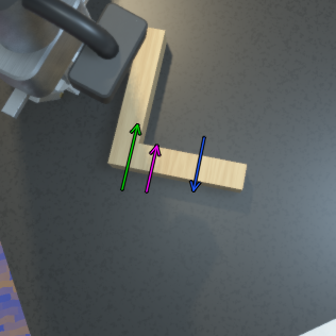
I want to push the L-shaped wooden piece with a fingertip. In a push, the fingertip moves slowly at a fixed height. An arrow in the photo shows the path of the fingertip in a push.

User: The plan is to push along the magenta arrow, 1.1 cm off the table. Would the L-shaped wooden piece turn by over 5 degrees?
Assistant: No.
